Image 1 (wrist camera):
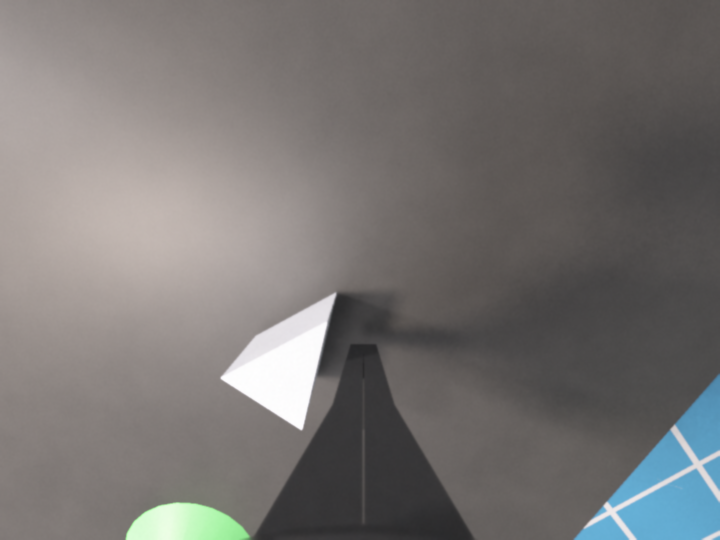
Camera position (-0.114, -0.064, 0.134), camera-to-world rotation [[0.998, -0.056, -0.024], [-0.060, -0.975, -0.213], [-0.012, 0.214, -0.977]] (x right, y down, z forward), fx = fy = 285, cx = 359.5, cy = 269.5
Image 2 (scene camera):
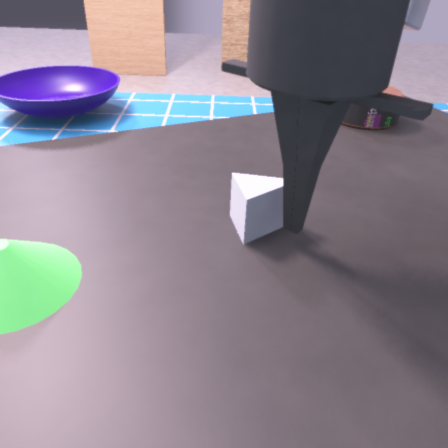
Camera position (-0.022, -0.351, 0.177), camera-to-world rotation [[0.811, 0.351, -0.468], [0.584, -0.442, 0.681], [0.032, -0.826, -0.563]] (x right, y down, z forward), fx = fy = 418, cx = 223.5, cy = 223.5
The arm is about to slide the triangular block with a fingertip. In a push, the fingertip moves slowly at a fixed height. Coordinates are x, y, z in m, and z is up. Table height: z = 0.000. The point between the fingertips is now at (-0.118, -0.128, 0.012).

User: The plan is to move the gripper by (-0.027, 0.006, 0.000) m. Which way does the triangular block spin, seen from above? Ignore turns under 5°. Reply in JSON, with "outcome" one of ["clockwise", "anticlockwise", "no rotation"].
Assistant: {"outcome": "anticlockwise"}

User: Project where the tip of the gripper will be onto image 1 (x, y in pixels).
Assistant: (304, 339)

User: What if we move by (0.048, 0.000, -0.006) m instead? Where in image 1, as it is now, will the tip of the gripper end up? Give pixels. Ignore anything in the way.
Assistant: (462, 338)

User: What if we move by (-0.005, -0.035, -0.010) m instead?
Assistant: (357, 400)
